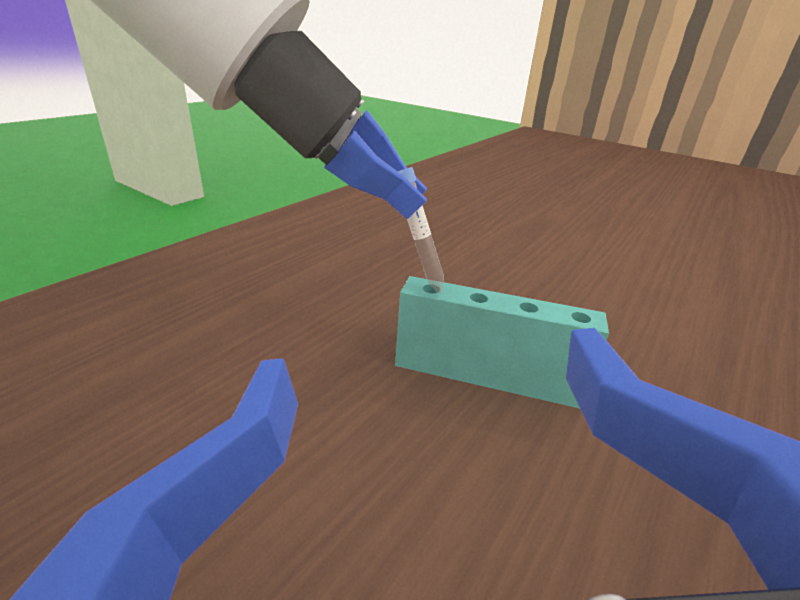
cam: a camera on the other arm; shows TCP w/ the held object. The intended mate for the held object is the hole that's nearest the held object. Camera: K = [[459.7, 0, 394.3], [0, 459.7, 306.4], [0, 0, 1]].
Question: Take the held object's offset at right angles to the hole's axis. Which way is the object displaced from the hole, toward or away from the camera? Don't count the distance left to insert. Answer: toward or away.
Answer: toward

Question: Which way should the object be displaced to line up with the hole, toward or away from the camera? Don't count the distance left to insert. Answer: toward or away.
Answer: away

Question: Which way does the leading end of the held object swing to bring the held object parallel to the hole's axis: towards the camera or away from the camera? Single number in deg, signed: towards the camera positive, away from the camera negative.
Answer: -6

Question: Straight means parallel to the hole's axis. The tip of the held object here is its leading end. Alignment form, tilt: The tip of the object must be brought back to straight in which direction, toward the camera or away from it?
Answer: The tip must be brought back 6° away from the camera.

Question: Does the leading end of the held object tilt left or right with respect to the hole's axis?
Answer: Right
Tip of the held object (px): (440, 292)
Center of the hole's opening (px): (431, 288)
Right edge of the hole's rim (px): (440, 289)
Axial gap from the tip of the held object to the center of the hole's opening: 2 mm
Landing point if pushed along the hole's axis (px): (439, 295)
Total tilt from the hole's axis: 23°
